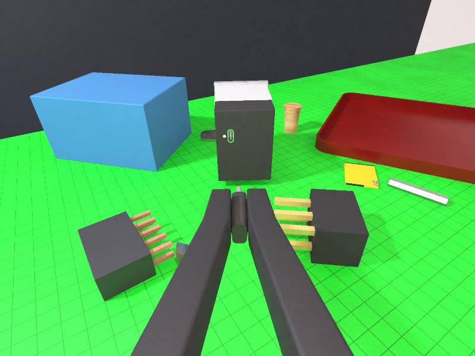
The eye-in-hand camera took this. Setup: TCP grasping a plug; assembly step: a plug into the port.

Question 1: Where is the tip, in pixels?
[238, 192]
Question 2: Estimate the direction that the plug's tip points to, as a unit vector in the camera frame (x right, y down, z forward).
[0.00, -0.52, 0.85]
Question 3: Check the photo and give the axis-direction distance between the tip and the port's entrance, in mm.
67.2 mm
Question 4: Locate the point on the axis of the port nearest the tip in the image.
[232, 195]
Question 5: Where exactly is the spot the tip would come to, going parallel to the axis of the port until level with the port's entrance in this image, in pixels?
[235, 134]
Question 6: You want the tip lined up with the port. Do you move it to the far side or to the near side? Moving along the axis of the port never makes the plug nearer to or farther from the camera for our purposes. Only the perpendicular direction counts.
Far side
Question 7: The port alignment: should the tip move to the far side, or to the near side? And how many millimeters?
Far side, 1.1 mm
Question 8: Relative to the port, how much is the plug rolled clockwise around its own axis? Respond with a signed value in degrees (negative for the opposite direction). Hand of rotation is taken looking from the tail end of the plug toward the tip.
0
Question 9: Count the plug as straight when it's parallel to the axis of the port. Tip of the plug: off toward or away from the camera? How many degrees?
Away, 3°
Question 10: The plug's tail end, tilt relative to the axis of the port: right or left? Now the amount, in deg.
Left, 1 deg
